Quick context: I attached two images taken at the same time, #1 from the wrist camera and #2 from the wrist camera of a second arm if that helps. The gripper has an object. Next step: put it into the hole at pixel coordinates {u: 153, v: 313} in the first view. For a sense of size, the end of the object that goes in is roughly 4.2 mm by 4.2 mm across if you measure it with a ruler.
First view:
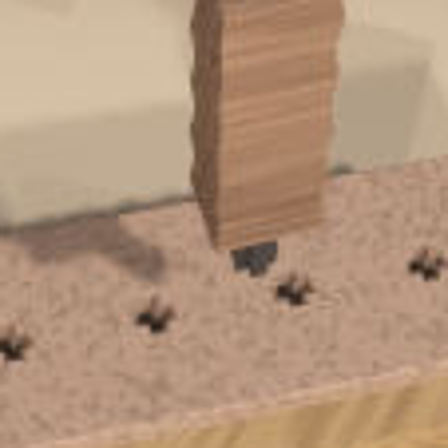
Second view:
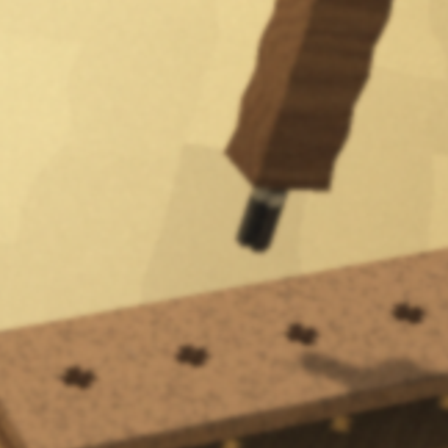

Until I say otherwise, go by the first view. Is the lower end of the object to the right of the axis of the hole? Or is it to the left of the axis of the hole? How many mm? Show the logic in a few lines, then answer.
Tip at (253, 259), hole at (153, 313)
Gap along the axis ≈ 13.0 mm
Pushed straight in, it lands at (226, 330)
Its miss has a component of 74.6 px right
Scale that way ≈ 9.63 px/mm
Offset = 74.6 / 9.63 = 7.7 mm
=> 7.7 mm right

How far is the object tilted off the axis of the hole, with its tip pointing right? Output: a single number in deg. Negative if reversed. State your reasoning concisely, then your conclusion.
Tip at (253, 259)
30 mm back along its center line: (262, 82)
If it were straight, that would be at (325, 68)
The difference has a component of 55.0 px left
At about 11.3 px/mm, that's 55.0 / 11.3 = 4.9 mm
Its tail end leans asin(4.9 / 30) = 9° that way, so its tip points right
=> 9

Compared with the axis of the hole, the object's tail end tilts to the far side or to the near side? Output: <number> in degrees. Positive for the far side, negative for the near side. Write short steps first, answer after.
If it were straight, the object would be seen about 37° from end-on
It's seen about 31° from end-on
Its tail end leans 37 - 31 = 6° to the near side, so its tip points to the far side
=> -6
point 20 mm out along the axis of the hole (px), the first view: (190, 200)
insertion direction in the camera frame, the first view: [-0.17, 0.55, 0.82]
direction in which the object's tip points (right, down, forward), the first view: [0.02, 0.50, 0.86]
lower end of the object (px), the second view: (252, 244)
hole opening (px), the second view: (302, 334)
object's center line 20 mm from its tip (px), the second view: (298, 106)
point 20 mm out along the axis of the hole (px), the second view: (321, 204)
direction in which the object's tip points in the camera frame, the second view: [-0.19, 0.89, 0.42]
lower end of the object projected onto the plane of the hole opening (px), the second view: (241, 327)
